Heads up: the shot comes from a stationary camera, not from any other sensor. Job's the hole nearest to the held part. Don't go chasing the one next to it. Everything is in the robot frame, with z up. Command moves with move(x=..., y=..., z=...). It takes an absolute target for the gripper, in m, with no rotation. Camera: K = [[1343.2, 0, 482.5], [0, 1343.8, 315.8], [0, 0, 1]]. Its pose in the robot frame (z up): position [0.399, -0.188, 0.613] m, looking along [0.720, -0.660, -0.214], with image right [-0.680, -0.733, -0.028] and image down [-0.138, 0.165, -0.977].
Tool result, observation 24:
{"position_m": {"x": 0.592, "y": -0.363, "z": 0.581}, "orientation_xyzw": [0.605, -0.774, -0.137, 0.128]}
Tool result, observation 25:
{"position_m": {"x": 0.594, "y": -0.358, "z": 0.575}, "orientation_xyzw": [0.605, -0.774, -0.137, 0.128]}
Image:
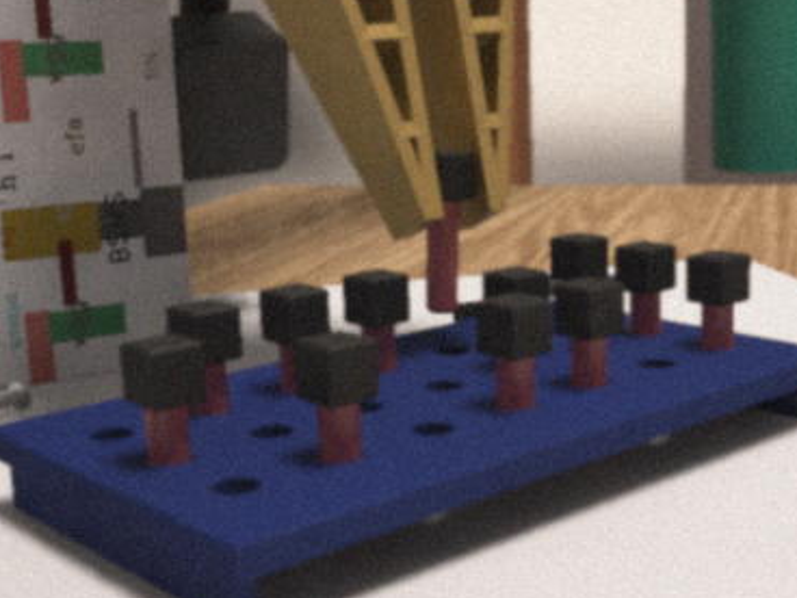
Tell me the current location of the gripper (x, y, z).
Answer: {"x": 0.594, "y": -0.358, "z": 0.575}
